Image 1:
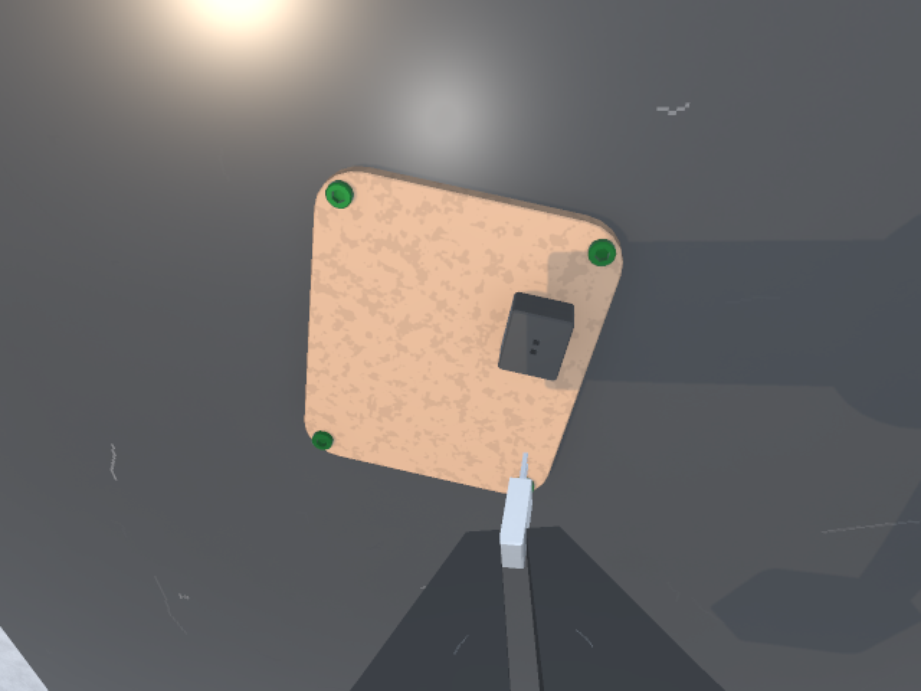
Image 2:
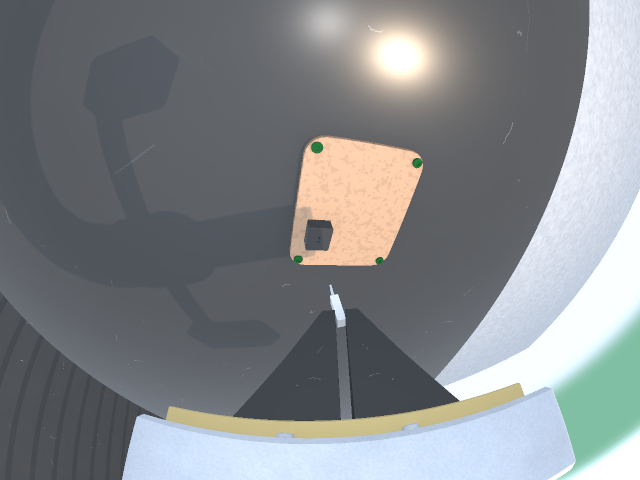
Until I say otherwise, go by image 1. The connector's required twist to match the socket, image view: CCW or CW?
CW
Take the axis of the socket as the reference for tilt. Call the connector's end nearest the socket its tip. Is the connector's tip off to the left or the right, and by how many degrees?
The right, 3°
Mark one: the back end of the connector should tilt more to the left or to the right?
right
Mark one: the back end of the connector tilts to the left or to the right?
left
